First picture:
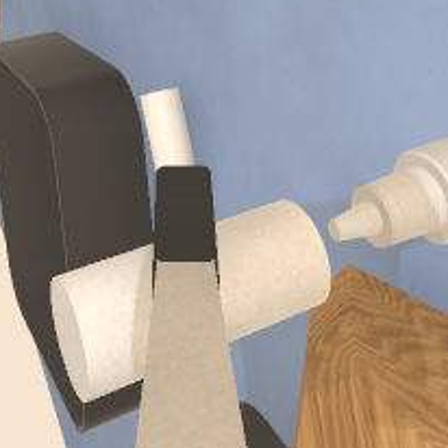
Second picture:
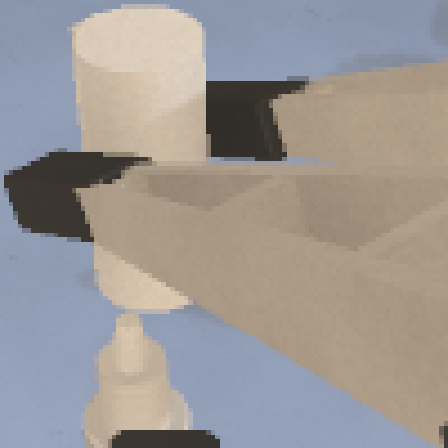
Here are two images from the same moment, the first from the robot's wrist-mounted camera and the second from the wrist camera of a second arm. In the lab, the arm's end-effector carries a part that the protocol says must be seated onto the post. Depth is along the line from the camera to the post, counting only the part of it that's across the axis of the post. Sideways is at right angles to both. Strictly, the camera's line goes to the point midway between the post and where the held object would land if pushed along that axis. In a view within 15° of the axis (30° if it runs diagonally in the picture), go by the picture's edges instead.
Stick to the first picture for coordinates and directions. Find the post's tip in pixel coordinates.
(334, 230)
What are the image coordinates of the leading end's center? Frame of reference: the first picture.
(300, 250)
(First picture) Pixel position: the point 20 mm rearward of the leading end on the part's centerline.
(198, 289)
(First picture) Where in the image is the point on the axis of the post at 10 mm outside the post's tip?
(289, 247)
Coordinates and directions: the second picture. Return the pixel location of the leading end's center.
(153, 274)
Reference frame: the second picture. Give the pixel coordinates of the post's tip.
(128, 320)
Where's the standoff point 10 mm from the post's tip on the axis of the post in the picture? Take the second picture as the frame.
(124, 272)
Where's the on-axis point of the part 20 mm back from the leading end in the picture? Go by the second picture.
(147, 169)
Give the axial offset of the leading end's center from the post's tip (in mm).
10.6
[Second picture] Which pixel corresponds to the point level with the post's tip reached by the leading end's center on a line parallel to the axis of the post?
(156, 326)
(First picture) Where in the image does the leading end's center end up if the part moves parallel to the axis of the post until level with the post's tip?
(349, 232)
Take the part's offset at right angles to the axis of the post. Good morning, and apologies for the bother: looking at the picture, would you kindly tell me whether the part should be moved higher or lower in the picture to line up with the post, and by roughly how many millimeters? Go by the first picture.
Higher, by 1.1 mm
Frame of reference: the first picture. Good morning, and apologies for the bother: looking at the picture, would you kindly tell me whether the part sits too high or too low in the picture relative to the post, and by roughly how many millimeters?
Too low, by 1.1 mm
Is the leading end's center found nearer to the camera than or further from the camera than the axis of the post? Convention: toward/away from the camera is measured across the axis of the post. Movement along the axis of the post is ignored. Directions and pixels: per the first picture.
nearer
